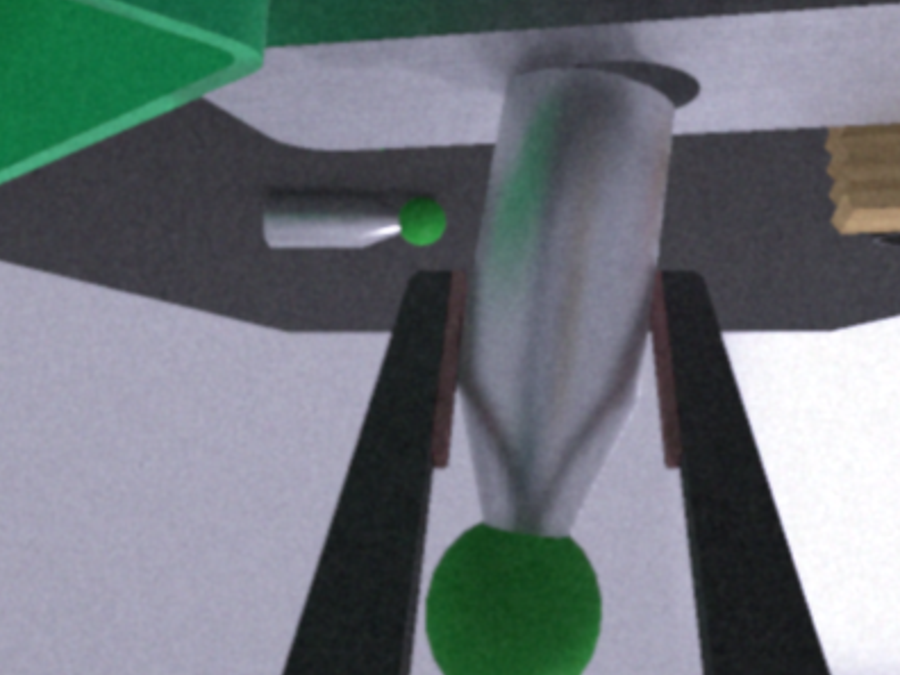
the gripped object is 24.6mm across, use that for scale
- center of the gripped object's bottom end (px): (590, 100)
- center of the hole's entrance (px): (613, 93)
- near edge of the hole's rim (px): (614, 60)
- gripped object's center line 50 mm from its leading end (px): (536, 460)
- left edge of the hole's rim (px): (527, 94)
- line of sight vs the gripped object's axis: 70°
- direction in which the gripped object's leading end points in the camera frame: [0.15, -0.96, 0.25]
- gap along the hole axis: 2.5 mm
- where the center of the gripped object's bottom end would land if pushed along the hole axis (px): (589, 84)
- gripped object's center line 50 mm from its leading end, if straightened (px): (593, 464)

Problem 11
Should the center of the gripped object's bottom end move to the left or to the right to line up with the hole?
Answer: right

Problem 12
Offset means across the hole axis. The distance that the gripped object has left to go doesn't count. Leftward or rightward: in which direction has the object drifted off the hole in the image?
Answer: Leftward

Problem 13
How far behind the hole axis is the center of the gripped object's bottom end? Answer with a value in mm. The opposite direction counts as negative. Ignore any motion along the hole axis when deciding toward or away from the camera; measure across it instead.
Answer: -3.9

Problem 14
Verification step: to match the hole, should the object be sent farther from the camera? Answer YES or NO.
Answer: YES

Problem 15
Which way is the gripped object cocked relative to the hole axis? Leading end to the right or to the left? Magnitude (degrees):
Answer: right, 9°

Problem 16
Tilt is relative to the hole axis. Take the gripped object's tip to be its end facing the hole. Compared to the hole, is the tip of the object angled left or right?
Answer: Right.
